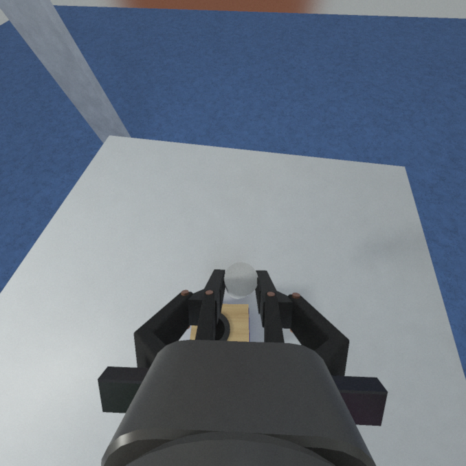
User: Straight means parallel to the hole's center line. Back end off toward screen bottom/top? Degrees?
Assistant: Toward screen bottom, 4°
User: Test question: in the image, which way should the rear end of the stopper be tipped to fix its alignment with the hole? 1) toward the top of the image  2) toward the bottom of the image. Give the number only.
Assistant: 1
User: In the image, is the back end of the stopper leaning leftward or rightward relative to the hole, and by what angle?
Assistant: Rightward, 5°
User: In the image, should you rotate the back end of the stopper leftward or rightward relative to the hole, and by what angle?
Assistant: Leftward, 5°
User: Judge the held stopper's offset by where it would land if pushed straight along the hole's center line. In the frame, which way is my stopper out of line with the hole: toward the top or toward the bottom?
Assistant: top
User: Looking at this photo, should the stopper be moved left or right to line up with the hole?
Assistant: It should be moved left.
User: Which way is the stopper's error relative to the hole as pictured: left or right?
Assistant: Right
